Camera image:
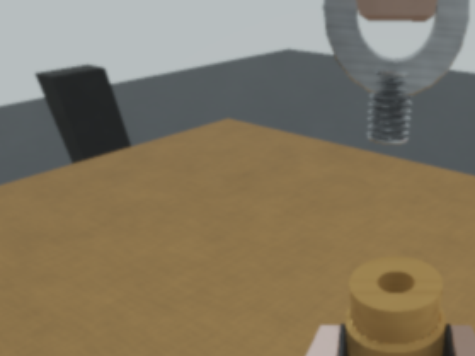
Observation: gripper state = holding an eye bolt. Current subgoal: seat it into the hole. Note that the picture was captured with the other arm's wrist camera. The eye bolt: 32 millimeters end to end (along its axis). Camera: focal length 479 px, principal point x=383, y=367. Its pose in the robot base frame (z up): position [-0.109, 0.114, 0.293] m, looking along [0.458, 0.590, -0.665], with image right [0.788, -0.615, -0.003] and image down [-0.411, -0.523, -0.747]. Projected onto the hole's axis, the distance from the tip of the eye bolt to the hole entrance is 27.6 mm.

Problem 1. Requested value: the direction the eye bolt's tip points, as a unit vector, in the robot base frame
[-0.09, 0.01, -1.00]
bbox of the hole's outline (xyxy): [377, 271, 414, 293]
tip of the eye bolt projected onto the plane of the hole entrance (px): x=387, y=262
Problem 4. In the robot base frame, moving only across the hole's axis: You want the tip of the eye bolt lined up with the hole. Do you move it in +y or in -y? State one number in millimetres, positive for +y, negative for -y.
-7
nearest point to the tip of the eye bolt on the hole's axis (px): x=398, y=155
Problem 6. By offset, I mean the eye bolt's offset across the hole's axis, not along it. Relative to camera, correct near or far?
Near
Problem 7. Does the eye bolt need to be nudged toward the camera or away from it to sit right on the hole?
Toward it
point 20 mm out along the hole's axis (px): x=397, y=195
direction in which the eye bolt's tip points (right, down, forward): [-0.07, 0.78, 0.63]
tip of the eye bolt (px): x=387, y=139
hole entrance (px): x=396, y=282
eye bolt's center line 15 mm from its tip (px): x=394, y=45
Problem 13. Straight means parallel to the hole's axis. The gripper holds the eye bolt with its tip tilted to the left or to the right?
The tip is tilted to the left.
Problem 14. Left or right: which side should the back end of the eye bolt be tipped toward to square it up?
Left
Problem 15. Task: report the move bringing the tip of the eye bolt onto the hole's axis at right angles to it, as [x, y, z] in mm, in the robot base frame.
[-3.3, -7.2, -0.5]
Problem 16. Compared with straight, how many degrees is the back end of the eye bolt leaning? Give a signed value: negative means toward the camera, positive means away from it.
+7°
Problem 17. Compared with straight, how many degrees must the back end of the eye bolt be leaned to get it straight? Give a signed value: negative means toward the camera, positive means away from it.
-7°
